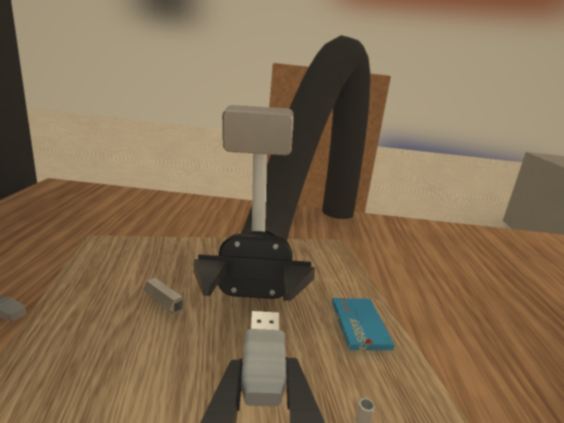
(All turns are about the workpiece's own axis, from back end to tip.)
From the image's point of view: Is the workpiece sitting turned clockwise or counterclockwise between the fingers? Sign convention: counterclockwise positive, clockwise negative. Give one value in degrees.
-7
